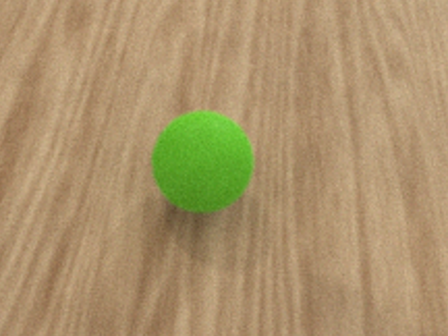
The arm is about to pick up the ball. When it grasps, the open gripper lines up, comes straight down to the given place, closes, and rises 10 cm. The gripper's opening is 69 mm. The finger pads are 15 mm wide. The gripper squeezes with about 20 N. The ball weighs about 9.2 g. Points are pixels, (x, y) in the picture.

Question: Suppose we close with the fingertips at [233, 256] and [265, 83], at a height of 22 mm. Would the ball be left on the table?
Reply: Yes.
